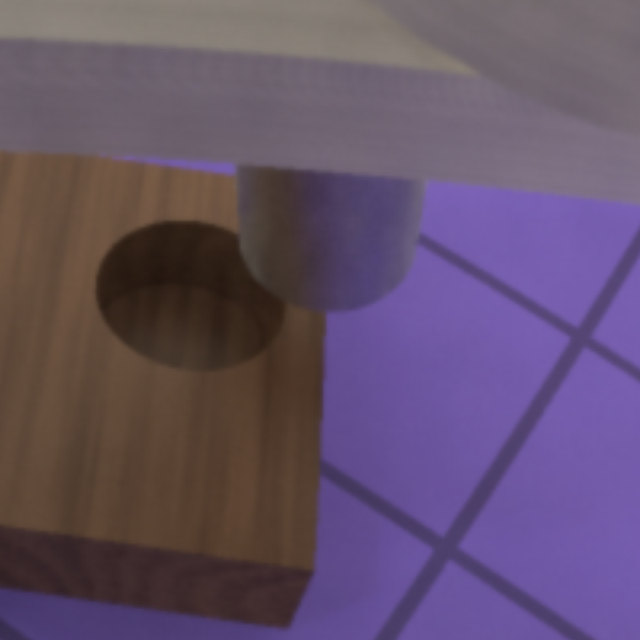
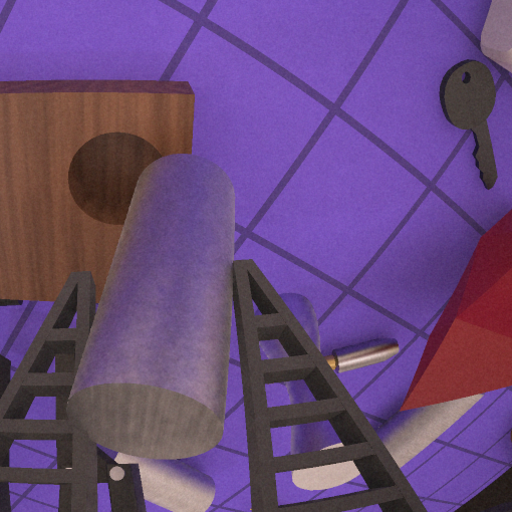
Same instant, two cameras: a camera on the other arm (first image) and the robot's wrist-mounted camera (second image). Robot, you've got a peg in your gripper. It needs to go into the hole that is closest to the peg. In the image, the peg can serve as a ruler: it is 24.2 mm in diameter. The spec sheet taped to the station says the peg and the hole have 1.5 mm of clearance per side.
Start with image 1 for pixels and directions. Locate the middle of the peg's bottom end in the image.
(328, 233)
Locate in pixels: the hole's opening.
(191, 292)
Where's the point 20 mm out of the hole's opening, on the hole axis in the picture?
(209, 198)
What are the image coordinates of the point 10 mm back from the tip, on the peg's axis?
(330, 193)
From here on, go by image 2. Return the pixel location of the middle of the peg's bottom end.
(185, 197)
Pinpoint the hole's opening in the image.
(118, 180)
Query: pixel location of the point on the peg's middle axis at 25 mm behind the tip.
(173, 268)
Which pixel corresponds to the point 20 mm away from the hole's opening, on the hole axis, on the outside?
(114, 213)
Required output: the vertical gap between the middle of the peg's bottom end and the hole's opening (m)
0.0145
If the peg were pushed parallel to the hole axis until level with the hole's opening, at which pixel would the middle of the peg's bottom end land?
(180, 174)
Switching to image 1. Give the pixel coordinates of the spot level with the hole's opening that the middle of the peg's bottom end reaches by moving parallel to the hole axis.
(308, 299)
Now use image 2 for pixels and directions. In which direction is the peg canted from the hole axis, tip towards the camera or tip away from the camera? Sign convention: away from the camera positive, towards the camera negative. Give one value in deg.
-10
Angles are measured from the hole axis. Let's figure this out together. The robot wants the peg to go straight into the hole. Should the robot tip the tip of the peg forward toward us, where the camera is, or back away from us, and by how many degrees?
Back away from us, 10 degrees.
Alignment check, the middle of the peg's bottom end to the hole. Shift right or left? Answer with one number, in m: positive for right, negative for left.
-0.0169
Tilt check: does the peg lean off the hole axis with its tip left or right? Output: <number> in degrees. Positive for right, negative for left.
10
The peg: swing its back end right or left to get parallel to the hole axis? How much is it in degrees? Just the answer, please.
10 degrees right
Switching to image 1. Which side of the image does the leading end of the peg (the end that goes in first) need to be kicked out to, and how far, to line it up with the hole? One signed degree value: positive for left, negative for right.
8°
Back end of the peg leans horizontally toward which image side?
Left
